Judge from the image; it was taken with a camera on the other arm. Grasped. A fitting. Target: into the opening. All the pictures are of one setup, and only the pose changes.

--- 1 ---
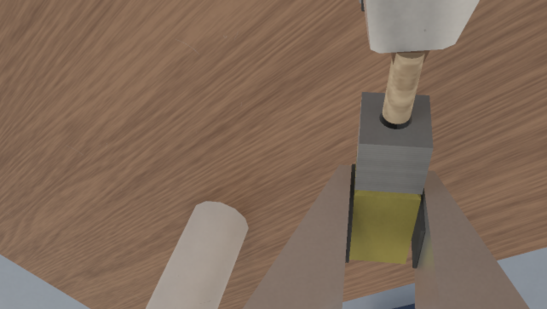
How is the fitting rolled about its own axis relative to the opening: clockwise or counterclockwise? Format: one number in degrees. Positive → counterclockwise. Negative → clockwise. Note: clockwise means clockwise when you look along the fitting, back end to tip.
9.0
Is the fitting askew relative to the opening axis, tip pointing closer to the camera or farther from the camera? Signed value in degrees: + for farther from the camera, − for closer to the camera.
1.4
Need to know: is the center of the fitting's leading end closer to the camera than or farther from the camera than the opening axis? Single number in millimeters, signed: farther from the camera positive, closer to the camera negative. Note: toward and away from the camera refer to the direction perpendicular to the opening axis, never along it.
0
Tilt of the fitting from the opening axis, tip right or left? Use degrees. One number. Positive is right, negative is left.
-2.0
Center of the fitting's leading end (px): [396, 114]
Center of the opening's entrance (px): [395, 118]
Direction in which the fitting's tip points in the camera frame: [0.00, 0.62, 0.79]
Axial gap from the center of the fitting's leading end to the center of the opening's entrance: 1 mm

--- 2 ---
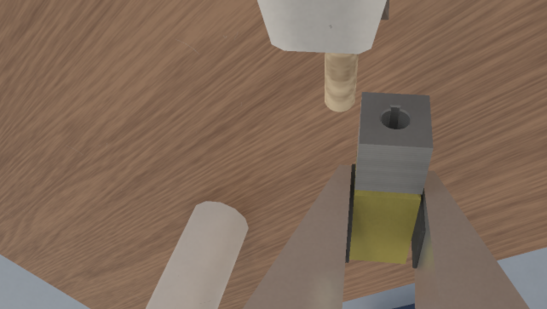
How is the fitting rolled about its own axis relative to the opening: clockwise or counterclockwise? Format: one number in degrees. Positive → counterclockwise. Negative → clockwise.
0.0
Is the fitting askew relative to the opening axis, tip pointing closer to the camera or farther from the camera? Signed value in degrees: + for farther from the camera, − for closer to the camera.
12.2
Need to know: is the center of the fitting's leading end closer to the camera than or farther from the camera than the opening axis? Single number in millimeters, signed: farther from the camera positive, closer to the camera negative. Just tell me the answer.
-6
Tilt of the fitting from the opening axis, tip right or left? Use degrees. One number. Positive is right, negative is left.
-0.6
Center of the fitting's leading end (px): [339, 100]
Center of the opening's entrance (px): [395, 118]
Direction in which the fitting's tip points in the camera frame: [0.05, 0.46, 0.88]
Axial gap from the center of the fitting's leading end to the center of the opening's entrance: 8 mm

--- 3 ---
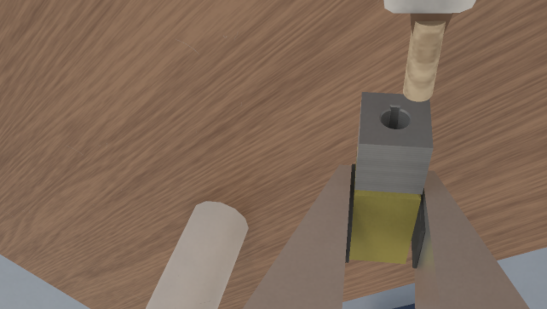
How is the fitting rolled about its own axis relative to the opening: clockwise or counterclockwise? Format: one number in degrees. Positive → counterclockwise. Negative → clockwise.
4.5
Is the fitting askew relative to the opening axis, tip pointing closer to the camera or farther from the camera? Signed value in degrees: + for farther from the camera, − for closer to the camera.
-2.7
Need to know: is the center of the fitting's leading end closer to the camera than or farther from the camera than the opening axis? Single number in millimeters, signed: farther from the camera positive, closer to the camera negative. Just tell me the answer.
1
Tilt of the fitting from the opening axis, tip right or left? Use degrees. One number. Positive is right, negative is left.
1.2
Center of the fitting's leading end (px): [417, 93]
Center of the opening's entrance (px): [395, 118]
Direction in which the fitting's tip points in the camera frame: [0.04, 0.68, 0.73]
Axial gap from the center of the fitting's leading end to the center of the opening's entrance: 6 mm

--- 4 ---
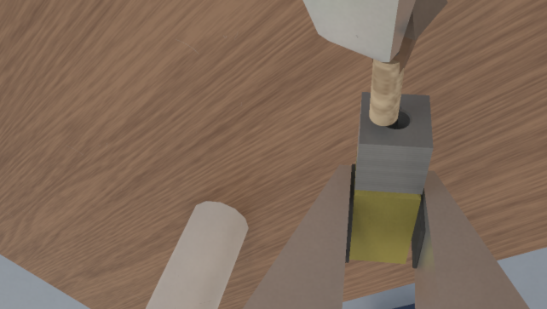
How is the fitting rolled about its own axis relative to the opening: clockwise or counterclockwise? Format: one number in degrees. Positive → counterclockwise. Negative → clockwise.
-29.0
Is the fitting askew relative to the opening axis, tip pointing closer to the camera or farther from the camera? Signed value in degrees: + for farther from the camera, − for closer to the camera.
5.9
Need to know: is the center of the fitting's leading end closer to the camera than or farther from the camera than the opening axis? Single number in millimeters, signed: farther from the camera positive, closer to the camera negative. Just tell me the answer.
-2
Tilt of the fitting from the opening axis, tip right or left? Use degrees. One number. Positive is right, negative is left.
1.0
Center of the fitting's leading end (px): [383, 116]
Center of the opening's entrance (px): [395, 118]
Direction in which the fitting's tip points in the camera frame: [0.06, 0.56, 0.82]
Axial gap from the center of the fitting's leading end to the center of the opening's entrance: 2 mm

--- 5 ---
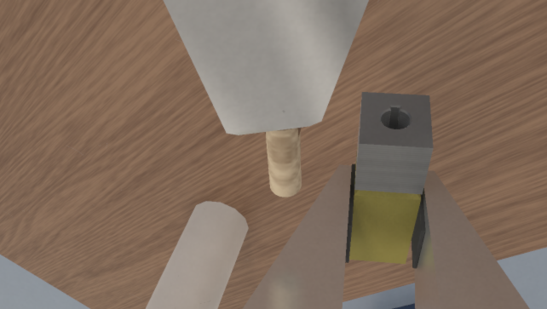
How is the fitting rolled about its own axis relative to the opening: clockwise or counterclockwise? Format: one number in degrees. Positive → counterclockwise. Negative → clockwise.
0.1
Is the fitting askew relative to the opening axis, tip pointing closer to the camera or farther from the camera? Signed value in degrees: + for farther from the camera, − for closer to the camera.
-1.1
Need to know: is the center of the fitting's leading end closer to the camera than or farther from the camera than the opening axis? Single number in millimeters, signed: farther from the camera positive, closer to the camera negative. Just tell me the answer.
-19
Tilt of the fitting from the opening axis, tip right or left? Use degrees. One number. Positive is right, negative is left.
-0.4
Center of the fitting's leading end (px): [285, 186]
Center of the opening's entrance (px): [395, 118]
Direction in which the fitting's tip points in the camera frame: [0.02, 0.66, 0.76]
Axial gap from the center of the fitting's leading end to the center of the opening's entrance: 0 mm

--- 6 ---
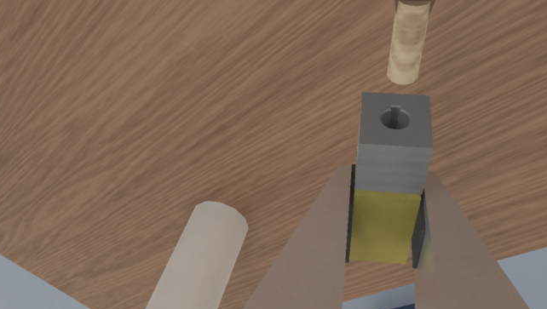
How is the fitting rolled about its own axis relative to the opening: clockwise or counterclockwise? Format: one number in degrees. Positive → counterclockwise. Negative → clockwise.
0.0
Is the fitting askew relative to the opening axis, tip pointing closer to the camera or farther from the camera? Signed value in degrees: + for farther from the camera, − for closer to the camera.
0.0
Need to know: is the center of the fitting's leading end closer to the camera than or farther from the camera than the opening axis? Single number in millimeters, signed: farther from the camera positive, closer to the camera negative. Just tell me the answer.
0
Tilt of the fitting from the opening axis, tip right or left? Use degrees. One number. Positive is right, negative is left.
0.0
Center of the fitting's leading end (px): [402, 75]
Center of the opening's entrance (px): [395, 118]
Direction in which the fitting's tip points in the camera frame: [0.03, 0.64, 0.77]
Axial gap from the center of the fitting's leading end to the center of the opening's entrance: 10 mm

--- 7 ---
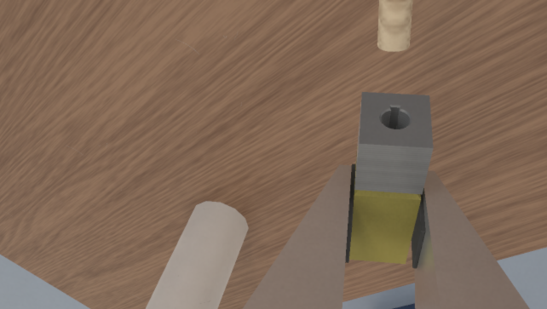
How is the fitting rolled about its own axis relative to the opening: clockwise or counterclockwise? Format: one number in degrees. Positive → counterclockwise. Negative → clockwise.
0.0
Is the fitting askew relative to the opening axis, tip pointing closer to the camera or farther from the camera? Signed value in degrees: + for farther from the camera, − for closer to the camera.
-14.3
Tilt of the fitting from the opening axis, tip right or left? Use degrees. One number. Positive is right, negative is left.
4.6
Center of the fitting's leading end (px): [393, 46]
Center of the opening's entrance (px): [395, 118]
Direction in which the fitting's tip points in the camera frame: [0.05, 0.82, 0.58]
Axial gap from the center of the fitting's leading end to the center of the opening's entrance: 16 mm

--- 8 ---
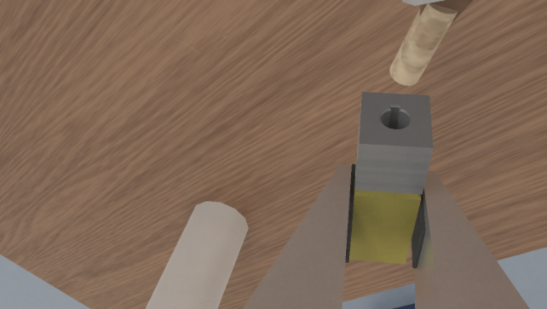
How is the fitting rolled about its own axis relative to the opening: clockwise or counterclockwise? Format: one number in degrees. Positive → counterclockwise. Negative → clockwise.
2.5
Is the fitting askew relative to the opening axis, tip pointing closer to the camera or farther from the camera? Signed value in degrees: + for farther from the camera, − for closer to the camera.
3.2
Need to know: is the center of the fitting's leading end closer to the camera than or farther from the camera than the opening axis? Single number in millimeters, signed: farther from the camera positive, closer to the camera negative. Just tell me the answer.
-2
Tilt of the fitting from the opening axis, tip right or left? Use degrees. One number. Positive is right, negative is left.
-15.7
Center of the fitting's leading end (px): [403, 75]
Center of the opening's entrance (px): [395, 118]
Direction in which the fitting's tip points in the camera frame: [-0.23, 0.53, 0.81]
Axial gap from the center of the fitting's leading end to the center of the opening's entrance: 12 mm
